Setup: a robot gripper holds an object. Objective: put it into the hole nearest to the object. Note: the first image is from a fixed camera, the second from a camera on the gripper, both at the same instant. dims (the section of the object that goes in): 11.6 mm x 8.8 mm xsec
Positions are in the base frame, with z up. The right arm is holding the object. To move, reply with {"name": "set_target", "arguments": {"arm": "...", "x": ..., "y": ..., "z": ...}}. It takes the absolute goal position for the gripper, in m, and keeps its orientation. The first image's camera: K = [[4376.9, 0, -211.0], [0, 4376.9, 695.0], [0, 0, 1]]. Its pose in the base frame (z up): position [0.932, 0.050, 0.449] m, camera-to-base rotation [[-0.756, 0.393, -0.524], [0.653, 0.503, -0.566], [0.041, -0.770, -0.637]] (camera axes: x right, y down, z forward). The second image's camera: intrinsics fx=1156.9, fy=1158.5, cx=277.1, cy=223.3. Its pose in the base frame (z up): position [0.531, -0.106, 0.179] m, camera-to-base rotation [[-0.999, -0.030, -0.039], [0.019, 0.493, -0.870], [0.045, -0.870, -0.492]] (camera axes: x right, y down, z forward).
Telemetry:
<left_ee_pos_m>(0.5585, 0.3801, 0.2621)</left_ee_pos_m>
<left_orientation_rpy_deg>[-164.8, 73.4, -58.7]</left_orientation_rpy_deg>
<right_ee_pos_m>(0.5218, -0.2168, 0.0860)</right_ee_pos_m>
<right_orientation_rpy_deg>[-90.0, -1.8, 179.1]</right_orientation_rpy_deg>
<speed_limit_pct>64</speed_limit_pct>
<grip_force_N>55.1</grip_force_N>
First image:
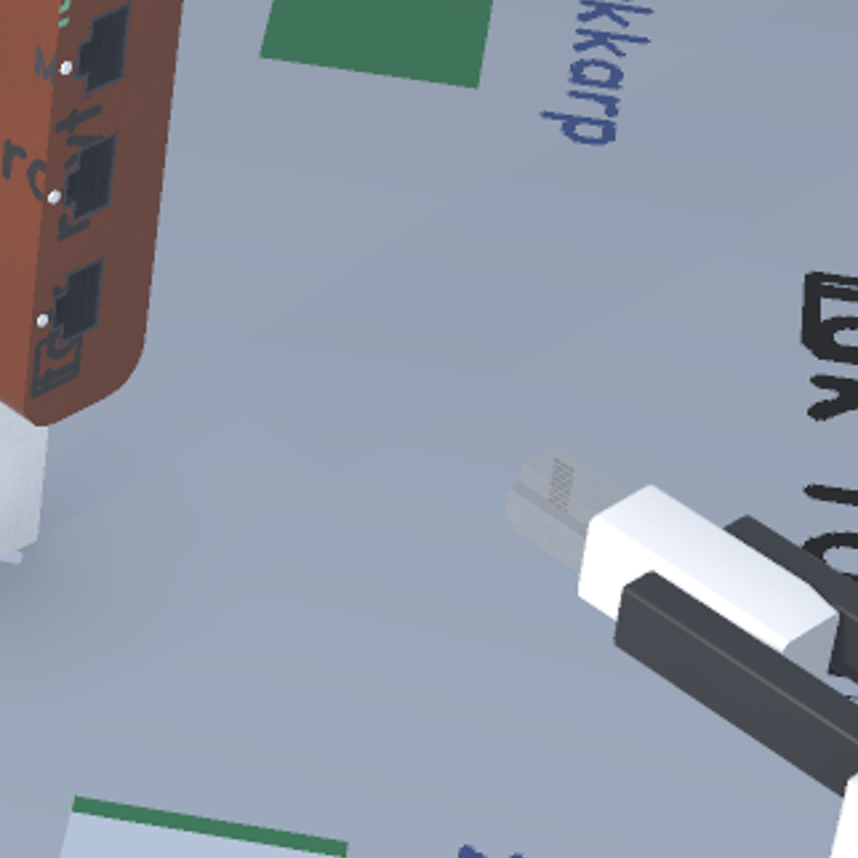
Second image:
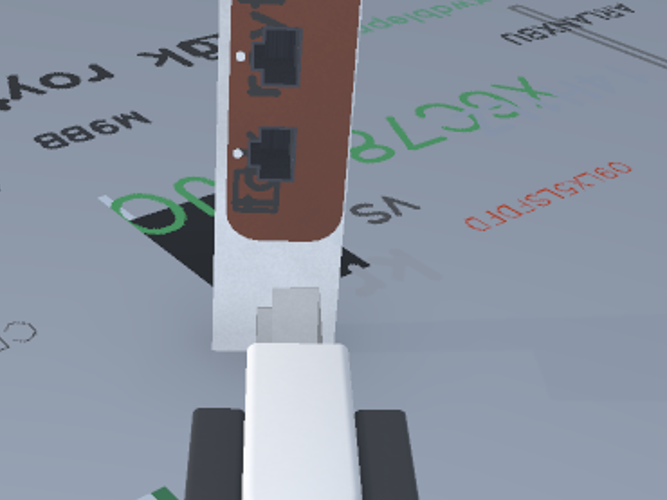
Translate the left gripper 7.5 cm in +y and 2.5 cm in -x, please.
{"name": "set_target", "arguments": {"arm": "left", "x": 0.5335, "y": 0.4551, "z": 0.2621}}
